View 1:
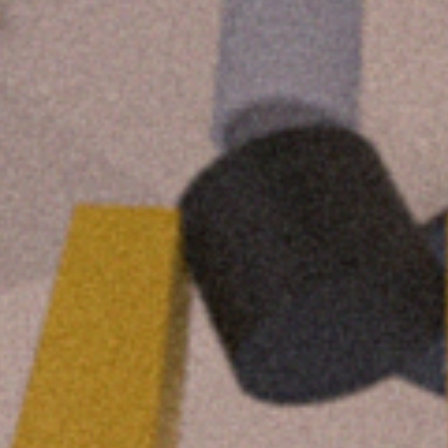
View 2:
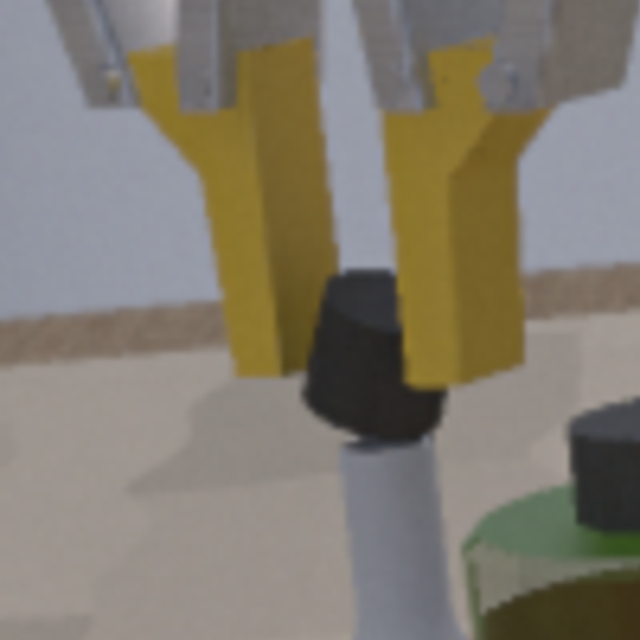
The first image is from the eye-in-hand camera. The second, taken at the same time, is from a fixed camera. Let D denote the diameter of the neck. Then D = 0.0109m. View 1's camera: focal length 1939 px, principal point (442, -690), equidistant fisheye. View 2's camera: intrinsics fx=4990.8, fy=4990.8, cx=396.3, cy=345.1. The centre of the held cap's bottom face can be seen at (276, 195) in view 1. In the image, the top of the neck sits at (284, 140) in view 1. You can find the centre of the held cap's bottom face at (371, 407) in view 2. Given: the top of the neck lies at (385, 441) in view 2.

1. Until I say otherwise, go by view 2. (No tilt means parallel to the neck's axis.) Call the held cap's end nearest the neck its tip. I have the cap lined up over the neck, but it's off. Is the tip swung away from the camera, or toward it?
Away from the camera.
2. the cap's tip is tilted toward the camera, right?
no
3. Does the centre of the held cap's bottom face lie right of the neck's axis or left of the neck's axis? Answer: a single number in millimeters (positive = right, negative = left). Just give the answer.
-1.2
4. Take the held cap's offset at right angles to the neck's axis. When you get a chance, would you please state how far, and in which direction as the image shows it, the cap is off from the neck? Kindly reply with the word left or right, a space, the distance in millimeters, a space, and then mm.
left 1.2 mm
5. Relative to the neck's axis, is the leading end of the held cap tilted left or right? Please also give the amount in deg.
Left, 17 degrees
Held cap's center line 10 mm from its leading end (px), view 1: (327, 301)
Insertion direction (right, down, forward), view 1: [-0.01, -0.46, 0.89]
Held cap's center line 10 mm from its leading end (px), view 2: (388, 328)
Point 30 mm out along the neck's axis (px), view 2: (356, 178)
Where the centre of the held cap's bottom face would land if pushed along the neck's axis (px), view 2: (375, 443)
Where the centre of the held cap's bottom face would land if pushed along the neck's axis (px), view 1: (279, 151)
